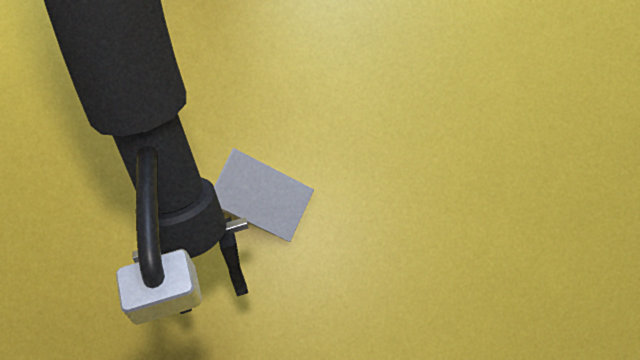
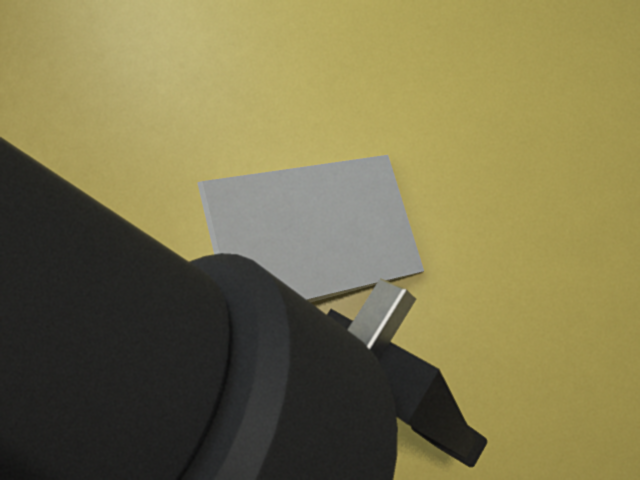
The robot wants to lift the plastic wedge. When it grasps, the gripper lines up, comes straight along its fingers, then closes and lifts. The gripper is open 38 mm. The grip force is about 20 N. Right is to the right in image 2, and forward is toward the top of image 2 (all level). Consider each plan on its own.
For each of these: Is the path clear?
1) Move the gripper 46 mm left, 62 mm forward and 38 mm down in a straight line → No.
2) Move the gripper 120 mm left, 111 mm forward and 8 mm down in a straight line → Yes.
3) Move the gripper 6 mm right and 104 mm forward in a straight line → Yes.
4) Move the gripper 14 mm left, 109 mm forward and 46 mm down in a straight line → No.
